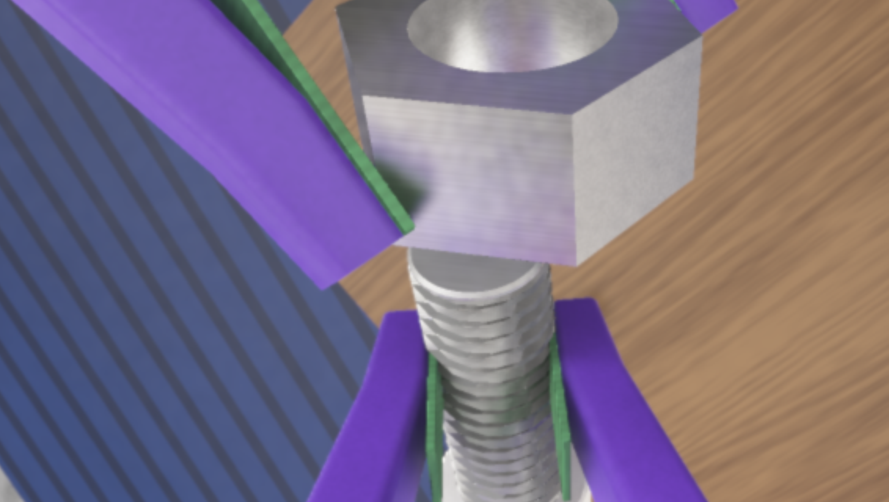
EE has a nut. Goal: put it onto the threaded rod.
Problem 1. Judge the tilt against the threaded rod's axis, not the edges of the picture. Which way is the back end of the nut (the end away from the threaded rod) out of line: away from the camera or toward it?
Away from the camera
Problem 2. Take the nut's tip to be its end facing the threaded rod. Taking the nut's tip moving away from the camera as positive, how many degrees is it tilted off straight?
-3°
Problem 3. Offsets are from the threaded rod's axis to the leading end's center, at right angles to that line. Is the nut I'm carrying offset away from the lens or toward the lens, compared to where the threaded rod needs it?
It's offset toward the lens.
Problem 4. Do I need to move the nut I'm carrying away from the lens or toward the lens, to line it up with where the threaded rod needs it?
I need to move it away from the lens.
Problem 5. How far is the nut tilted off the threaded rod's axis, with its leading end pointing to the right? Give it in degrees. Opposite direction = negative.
-2
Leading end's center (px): (523, 163)
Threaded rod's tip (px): (477, 244)
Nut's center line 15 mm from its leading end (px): (514, 38)
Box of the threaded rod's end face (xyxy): [410, 201, 543, 292]
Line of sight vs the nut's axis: 55°
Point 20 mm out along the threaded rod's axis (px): (459, 125)
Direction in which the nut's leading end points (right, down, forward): [0.01, 0.78, 0.63]
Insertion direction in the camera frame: [0.03, 0.74, 0.67]
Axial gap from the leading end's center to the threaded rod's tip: 2.5 cm
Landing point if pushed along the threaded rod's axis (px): (538, 316)
